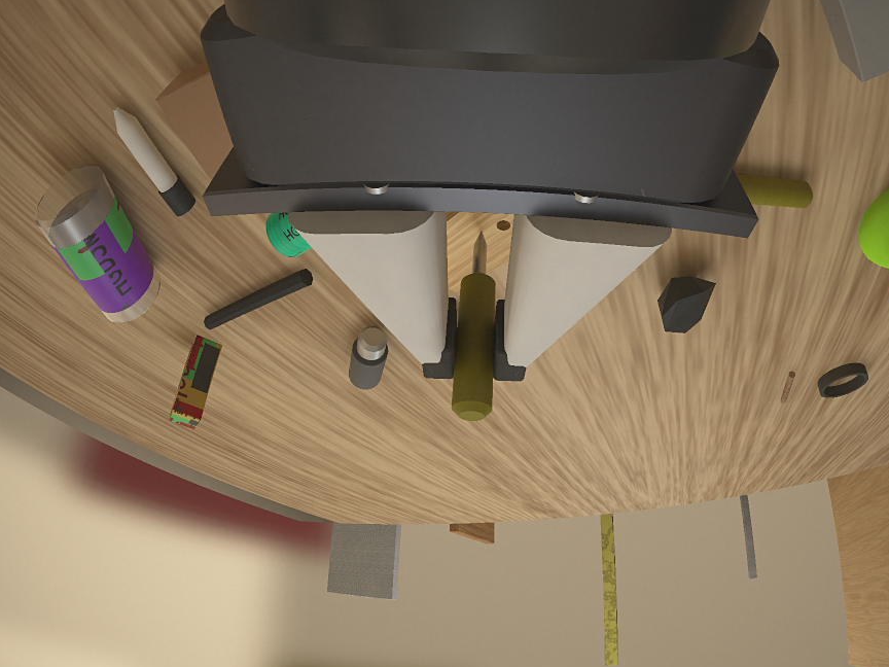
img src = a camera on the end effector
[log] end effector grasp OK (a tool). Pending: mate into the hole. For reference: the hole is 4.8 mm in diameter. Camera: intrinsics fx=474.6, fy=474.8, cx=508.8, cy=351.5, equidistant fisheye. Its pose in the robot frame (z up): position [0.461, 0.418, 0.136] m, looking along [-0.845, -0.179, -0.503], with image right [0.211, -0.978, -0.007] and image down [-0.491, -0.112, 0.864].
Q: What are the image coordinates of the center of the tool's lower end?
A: (481, 231)
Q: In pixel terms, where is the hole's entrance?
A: (503, 225)
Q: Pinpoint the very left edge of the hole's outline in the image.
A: (496, 225)
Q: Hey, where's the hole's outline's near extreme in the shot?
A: (503, 220)
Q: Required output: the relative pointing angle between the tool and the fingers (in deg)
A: 92°
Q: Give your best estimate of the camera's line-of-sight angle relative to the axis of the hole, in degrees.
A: 45°
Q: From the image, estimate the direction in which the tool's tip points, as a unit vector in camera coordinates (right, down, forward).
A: [0.01, -0.86, 0.50]
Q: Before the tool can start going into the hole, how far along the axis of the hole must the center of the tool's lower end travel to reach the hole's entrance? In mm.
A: 0.2 mm
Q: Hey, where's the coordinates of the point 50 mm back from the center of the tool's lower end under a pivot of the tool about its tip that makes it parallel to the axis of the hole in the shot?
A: (474, 360)
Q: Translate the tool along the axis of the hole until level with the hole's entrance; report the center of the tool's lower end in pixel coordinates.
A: (481, 231)
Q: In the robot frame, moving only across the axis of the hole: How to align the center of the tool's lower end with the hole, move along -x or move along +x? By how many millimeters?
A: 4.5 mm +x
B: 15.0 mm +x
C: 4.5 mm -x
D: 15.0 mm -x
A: A
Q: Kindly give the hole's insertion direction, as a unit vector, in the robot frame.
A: [0.00, 0.00, -1.00]
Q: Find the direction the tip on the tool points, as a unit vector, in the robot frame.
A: [0.00, 0.00, -1.00]
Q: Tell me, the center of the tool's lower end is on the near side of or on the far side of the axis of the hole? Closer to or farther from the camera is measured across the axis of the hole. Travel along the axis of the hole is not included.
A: far side
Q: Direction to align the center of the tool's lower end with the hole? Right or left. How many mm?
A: right, 7.3 mm
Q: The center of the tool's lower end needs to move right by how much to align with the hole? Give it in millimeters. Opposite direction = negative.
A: 7.3
